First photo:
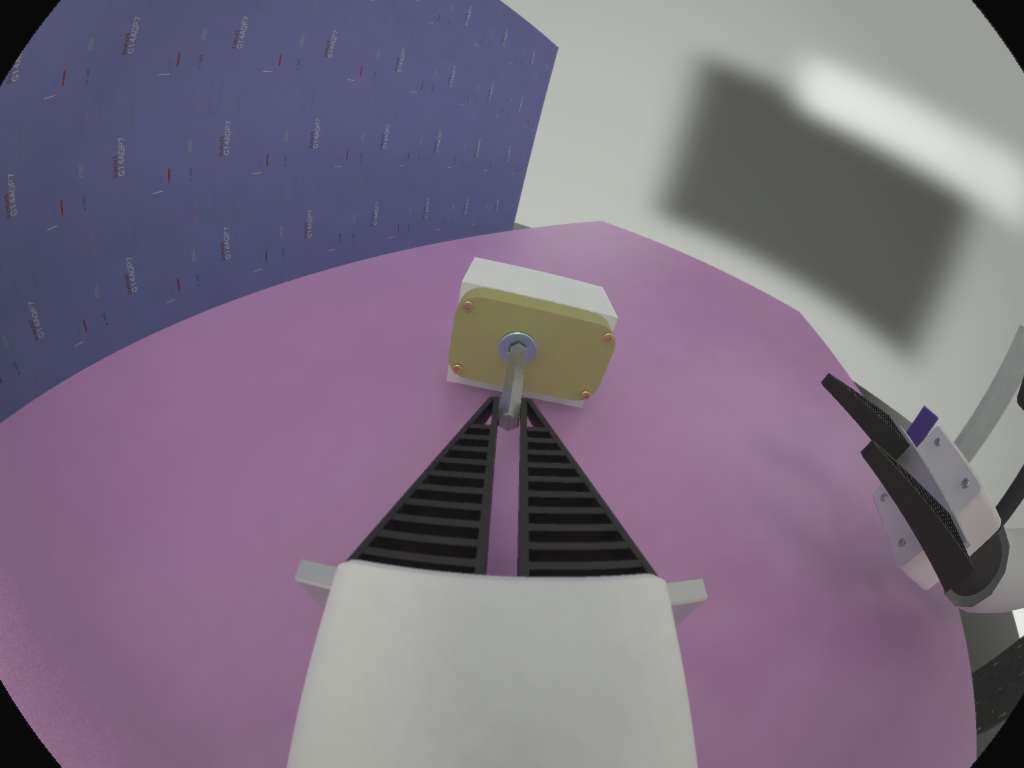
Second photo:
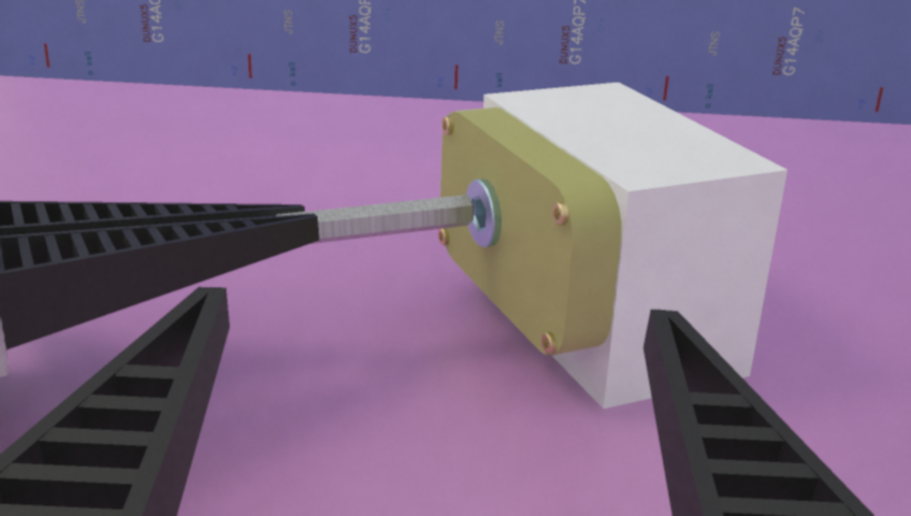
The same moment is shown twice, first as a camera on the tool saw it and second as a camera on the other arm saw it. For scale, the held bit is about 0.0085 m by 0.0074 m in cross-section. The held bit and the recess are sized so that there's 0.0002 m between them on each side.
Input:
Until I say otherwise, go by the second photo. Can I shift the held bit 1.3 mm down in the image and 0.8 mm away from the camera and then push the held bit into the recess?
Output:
No. Tilt the held bit's tail end 2° toward the camera, pivoting on its tip. Turn it 10° clockwise, as seen from its tail end. Then make that move, and push it straight in.
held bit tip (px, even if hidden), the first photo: [518, 350]
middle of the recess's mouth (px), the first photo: [517, 350]
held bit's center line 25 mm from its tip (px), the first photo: [514, 380]
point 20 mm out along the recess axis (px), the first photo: [516, 373]
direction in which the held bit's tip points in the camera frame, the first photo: [0.07, -0.55, 0.83]
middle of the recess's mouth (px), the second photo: [478, 213]
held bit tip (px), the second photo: [469, 210]
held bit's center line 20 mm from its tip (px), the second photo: [398, 217]
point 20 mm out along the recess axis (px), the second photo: [409, 223]
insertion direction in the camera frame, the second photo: [0.92, -0.14, 0.37]
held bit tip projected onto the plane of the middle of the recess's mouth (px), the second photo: [479, 208]
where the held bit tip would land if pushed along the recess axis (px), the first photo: [518, 347]

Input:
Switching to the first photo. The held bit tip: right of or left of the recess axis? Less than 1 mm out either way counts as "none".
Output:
none
